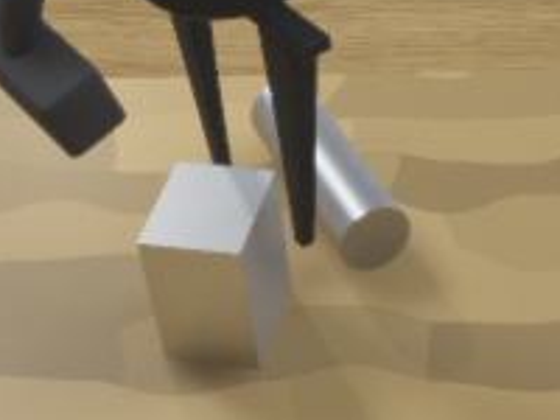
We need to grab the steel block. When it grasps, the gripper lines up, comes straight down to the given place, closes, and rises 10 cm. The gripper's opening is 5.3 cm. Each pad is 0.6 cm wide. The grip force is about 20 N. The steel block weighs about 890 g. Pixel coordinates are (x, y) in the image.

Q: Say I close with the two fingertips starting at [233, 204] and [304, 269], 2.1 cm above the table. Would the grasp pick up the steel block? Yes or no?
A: No
